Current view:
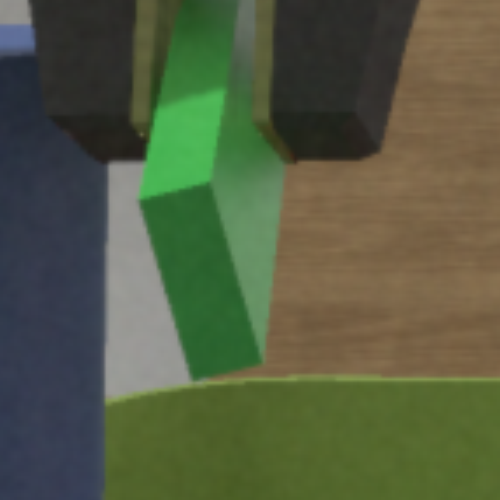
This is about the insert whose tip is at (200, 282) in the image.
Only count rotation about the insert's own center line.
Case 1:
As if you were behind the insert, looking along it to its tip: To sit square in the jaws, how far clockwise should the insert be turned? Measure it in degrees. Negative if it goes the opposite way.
-12.0

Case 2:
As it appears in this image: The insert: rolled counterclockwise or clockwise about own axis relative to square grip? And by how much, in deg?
Counterclockwise, 12.0°

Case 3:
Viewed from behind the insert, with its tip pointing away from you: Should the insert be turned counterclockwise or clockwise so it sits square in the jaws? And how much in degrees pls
Counterclockwise, 12.0°
